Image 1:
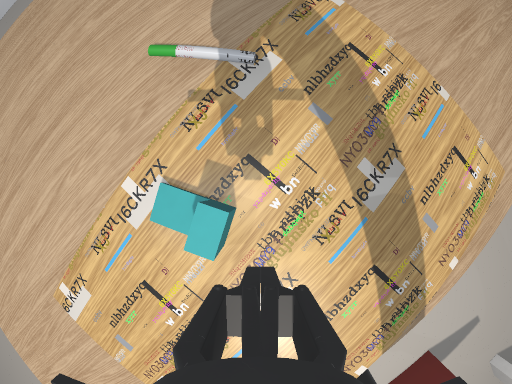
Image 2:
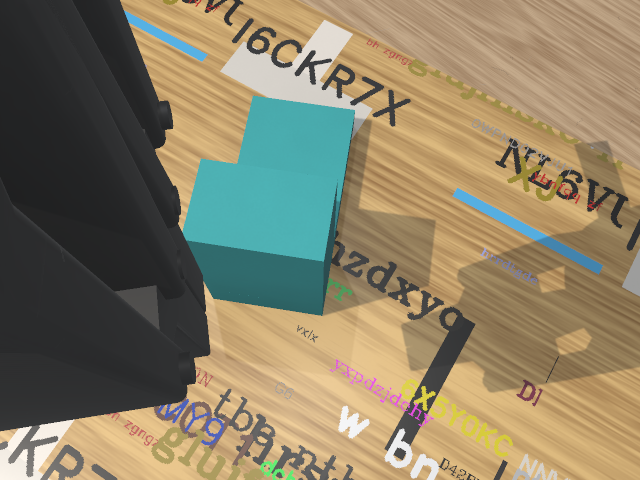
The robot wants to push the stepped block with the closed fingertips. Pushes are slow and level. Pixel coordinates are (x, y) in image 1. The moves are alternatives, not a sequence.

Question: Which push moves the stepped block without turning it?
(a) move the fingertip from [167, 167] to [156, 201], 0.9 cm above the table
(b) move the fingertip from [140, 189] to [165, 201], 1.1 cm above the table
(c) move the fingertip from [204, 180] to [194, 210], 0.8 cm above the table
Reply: (b)

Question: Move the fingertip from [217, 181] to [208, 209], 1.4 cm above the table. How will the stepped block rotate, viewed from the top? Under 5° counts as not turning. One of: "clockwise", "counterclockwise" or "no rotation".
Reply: no rotation
